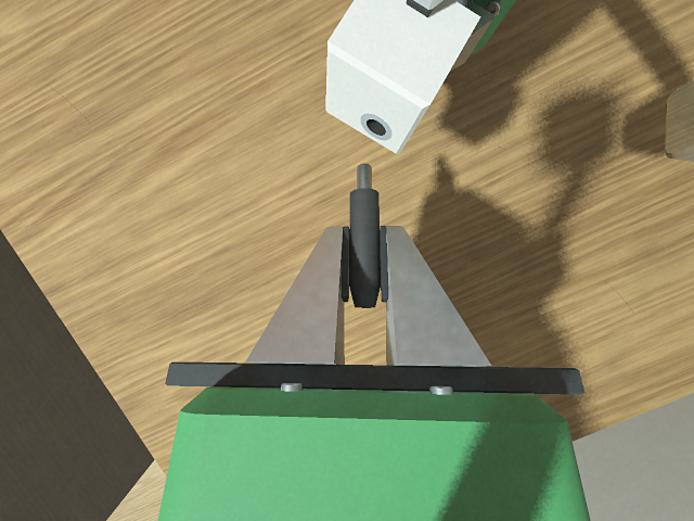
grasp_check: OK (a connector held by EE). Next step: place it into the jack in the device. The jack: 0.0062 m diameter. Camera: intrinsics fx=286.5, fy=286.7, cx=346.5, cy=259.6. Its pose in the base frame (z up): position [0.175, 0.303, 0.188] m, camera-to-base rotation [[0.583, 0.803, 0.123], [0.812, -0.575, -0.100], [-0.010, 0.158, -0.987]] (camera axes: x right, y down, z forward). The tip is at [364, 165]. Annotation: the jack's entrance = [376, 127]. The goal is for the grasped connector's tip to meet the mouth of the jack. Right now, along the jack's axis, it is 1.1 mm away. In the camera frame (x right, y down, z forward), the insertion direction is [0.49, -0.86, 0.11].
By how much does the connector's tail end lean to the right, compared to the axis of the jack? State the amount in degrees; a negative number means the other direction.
+28
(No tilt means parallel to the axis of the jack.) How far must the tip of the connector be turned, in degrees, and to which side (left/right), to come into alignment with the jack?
28 degrees, right
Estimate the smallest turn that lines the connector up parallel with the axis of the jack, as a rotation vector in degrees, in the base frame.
[10, -3, -28]
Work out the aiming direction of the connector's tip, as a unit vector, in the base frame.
[-0.76, 0.55, -0.34]
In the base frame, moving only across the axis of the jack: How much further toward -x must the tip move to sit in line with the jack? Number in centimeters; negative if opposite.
+0.37
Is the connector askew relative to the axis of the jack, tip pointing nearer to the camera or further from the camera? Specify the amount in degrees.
further, 10°
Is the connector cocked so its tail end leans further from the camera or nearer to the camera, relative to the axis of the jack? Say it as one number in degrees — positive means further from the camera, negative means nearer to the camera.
-10
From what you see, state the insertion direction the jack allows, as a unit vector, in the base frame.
[-0.39, 0.89, -0.25]
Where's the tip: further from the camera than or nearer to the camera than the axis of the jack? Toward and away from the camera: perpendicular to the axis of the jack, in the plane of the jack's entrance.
further
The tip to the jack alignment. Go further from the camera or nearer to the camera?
nearer
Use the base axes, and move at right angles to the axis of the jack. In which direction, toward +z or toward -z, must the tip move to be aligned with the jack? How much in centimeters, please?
+z, 2.27 cm
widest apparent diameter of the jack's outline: 22 px
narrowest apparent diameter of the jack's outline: 12 px
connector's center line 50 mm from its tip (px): [364, 306]
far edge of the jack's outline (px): [373, 132]
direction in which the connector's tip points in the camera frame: [0.01, -0.98, 0.19]
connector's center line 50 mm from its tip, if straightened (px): [292, 286]
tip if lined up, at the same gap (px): [374, 130]
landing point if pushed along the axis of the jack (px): [365, 163]
